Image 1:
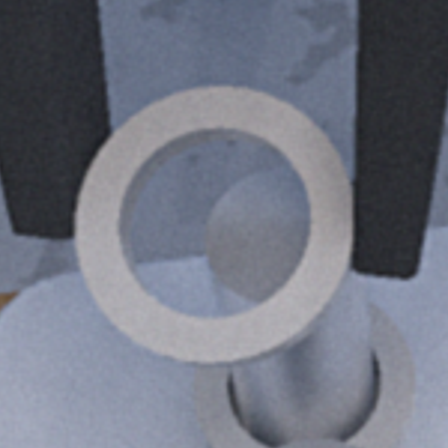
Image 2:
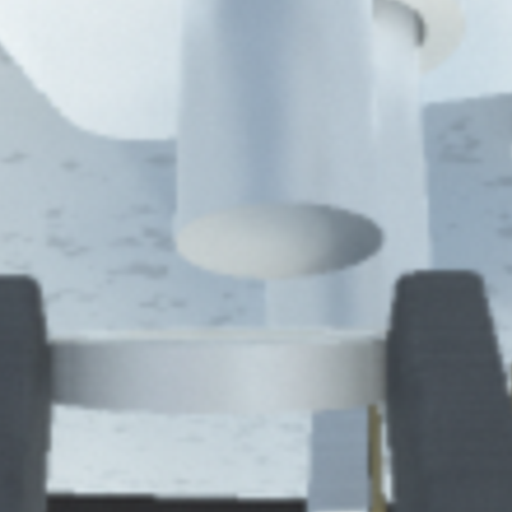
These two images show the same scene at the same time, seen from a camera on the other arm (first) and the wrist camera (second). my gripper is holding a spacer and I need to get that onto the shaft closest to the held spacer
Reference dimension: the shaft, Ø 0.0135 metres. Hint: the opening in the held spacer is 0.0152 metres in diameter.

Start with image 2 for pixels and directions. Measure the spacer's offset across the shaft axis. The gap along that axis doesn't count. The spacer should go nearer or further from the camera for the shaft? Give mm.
Nearer, 3 mm.

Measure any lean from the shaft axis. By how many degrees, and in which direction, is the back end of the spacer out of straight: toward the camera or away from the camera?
20°, away from the camera

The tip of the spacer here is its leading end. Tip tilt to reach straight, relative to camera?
20° away from the camera.

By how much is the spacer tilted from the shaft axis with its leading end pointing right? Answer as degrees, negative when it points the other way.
0
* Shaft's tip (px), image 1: (285, 234)
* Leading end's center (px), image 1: (223, 231)
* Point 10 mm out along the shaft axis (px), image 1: (276, 171)
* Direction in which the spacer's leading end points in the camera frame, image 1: [0.02, 0.26, 0.97]
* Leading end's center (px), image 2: (216, 333)
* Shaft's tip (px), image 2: (279, 243)
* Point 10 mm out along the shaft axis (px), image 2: (282, 391)
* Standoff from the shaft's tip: 5 mm
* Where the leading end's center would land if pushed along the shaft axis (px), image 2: (216, 261)
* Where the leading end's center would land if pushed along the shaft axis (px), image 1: (229, 262)

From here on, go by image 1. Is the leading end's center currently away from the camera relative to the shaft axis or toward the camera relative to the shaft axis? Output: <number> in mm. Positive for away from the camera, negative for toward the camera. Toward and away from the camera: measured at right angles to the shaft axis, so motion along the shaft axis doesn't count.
-2

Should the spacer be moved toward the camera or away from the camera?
away from the camera

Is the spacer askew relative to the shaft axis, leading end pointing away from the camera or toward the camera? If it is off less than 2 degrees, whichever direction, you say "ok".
Away

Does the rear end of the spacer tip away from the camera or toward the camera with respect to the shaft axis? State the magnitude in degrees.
Toward, 19 degrees
